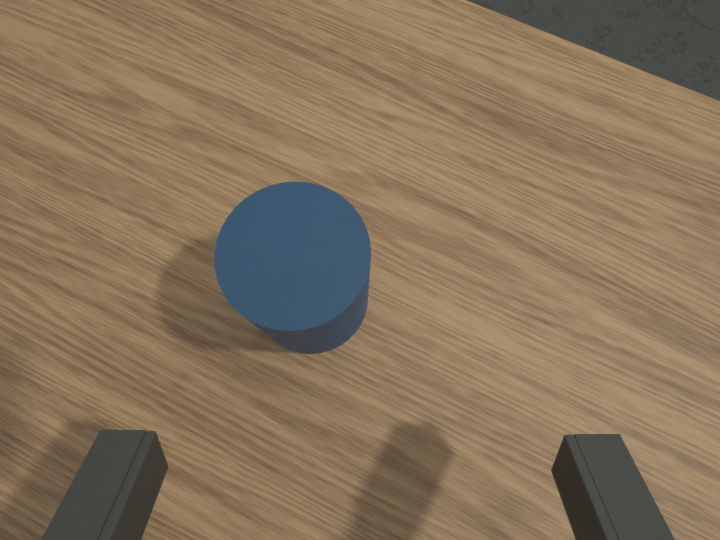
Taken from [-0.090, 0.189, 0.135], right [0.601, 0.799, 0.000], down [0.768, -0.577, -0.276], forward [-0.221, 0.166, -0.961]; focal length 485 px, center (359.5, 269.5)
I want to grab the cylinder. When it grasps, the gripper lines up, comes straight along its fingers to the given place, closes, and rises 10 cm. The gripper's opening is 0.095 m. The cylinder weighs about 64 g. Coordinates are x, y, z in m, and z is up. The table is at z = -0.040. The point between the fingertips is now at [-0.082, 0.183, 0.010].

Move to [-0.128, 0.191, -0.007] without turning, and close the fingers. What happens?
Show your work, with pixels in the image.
Open fingertips: [130, 296] and [447, 298]
Their height above the table: 0.033 m
Way in: clear.
The fingers overlap it by 0.023 m from their tips.
Width at the pads: 0.040 m
Once gripped, the pads press on it about 15° from head-on.
Weight: about 64 g
Center of mass: [303, 278]
The pads can hold that.
Answer: It's held firmly, and lifts cleanly.
